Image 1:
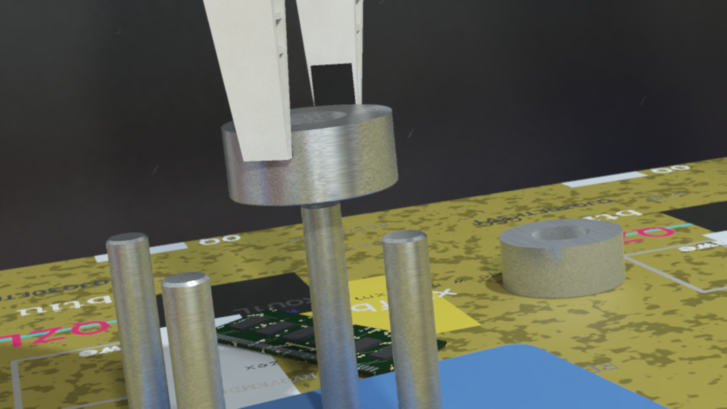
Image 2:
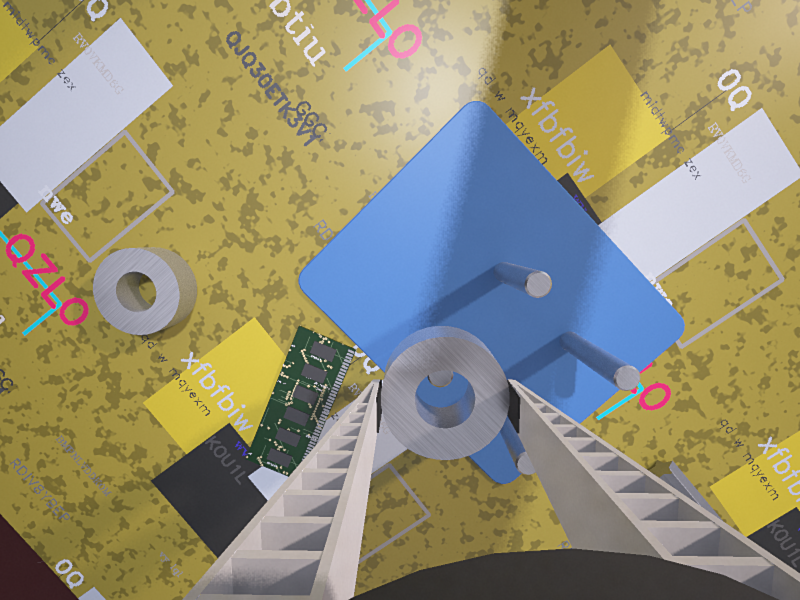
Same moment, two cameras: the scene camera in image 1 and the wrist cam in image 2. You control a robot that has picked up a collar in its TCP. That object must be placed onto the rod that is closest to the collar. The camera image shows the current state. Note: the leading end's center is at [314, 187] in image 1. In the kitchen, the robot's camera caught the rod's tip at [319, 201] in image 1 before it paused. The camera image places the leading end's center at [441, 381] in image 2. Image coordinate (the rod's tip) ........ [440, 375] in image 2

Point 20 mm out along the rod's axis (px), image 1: [312, 128]
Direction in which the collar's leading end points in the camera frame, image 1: [0.10, 0.97, 0.20]
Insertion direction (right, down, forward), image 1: [0.10, 0.97, 0.20]
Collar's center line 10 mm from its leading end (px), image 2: [442, 390]
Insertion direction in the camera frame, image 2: [0.03, -0.14, 0.99]
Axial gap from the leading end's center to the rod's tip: 4 mm
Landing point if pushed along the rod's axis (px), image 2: [440, 378]
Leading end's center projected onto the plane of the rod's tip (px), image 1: [315, 201]
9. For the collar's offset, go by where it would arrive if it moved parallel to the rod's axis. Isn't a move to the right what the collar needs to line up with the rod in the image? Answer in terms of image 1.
Yes
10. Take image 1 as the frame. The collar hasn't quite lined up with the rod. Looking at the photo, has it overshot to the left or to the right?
It has overshot to the left.
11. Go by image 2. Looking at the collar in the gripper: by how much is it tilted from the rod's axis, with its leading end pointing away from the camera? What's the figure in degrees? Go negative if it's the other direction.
0
